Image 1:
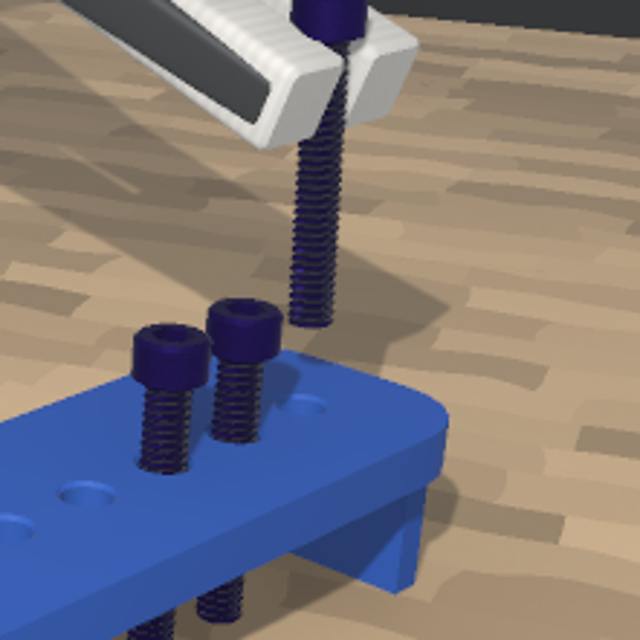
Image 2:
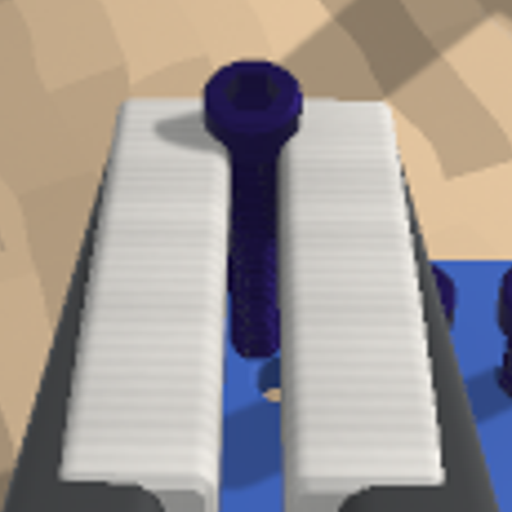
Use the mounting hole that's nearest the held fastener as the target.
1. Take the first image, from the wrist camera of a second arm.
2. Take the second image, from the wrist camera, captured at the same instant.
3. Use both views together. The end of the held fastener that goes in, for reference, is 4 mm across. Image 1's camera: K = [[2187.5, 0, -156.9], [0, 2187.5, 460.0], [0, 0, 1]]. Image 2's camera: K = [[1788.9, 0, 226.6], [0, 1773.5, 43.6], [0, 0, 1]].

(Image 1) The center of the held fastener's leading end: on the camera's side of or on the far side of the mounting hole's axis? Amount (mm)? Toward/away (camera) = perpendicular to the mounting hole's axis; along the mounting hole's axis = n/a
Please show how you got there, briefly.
Image 1: bottom at (310, 322), mounting hole at (301, 404)
Image 2: bottom at (256, 339), mounting hole at (282, 376)
Let g be the gap along the axis, d the offset away from image 1's camera, and s the offset to the right in image 1
s ≈ 0.0 mm
In image 1 it looks 7.1 mm out along the axis: 0.93 g + 0.36 d = 7.1
In image 2 it looks -2.0 mm across the axis (right is positive): -0.8 d - 0.59 s = -2.0
Solving: g = 6.7 mm, d = 2.5 mm
=> far side, 2.5 mm
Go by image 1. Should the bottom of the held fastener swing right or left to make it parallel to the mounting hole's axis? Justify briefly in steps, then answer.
Bottom at (310, 322)
20 mm back along its center line: (324, 90)
If it were straight, that would be at (333, 93)
The difference has a component of 9.7 px left
At about 12.36 px/mm, that's 9.7 / 12.36 = 0.8 mm
Its upper end leans asin(0.8 / 20) = 2° that way, so its bottom points right
=> left
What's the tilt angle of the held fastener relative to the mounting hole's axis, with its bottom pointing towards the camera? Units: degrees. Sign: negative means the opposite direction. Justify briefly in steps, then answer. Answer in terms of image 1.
Bottom at (310, 322)
20 mm back along its center line: (324, 90)
If it were straight, that would be at (333, 93)
The difference has a component of 2.7 px away from the camera
At about 2.87 px/mm, that's 2.7 / 2.87 = 0.9 mm
Its upper end leans asin(0.9 / 20) = 3° that way, so its bottom points towards the camera
=> +3
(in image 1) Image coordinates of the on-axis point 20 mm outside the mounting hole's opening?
(324, 179)
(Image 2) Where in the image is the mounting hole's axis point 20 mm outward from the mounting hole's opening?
(287, 208)
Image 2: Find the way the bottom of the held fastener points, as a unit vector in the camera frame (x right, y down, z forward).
[0.02, 0.68, 0.74]
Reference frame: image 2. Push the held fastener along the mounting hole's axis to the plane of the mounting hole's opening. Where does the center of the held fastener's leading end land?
(256, 391)
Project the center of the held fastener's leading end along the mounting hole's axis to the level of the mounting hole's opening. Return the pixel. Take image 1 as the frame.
(302, 394)
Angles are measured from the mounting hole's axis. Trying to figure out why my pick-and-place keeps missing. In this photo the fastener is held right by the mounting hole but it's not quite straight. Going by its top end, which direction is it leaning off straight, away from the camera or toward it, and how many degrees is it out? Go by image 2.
Toward the camera, 3°
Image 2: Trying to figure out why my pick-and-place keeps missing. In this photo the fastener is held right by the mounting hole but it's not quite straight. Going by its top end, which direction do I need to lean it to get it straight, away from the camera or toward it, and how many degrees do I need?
Away from the camera, 3°
